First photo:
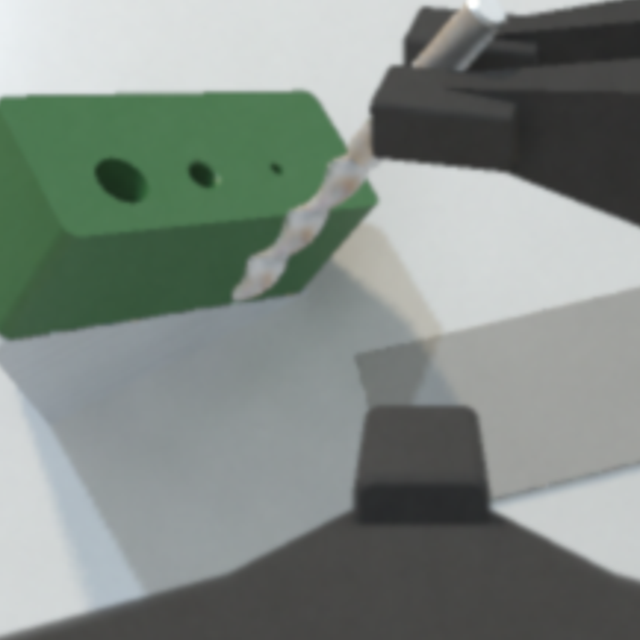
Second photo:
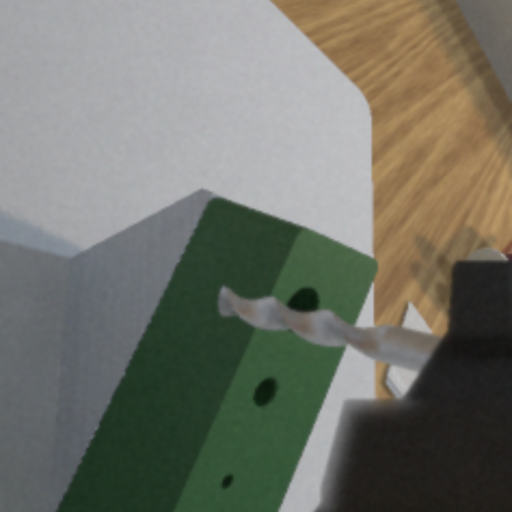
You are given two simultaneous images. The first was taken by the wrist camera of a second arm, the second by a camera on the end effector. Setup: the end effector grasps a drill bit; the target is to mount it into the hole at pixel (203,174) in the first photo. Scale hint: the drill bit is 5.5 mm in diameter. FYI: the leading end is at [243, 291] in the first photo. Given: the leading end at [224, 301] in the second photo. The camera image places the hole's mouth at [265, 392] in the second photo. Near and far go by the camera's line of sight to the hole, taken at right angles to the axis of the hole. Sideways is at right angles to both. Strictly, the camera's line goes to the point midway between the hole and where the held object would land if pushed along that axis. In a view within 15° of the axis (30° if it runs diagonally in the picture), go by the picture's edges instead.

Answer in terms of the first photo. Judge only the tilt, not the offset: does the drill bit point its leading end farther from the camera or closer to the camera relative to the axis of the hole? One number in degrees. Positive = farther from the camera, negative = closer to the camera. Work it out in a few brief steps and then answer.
Leading end at [243, 291]
50 mm back along its center line: [397, 114]
If it were straight, that would be at [412, 84]
The difference has a component of 29.0 px closer to the camera
At about 3.85 px/mm, that's 29.0 / 3.85 = 7.5 mm
Its tail end leans asin(7.5 / 50) = 9° that way, so its leading end points farther from the camera
Answer: 9
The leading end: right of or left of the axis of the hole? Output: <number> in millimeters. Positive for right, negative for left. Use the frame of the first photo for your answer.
17.4
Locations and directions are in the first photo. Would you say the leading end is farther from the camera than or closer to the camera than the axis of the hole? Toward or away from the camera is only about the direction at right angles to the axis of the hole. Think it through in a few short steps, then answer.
The first photo: leading end at [243, 291], hole at [203, 174]
The second photo: leading end at [224, 301], hole at [265, 392]
Let g be the gap along the axis, d the offset away from the first photo's camera, and s the offset to the right in the first photo
s ≈ 17.4 mm
In the first photo it looks -11.6 mm out along the axis: 0.78 g + 0.63 d - 0.03 s = -11.6
In the second photo it looks -9.6 mm across the axis (down is positive): 0.71 d + 0.7 s = -9.6
Solving: g = 10.6 mm, d = -30.7 mm
Answer: closer
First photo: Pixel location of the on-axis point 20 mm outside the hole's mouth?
[256, 101]
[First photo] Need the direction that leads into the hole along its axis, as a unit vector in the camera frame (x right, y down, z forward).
[-0.55, 0.54, 0.64]
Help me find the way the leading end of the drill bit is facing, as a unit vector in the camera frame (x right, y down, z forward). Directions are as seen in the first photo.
[-0.51, 0.43, 0.74]
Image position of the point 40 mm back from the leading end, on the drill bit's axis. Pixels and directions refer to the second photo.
[389, 343]
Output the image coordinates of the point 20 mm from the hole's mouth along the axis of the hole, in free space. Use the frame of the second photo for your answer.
[333, 429]
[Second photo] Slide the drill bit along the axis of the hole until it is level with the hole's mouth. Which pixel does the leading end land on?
[188, 284]
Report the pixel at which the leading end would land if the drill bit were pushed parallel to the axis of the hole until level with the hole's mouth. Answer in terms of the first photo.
[214, 327]
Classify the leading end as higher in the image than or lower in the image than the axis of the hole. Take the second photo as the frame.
higher
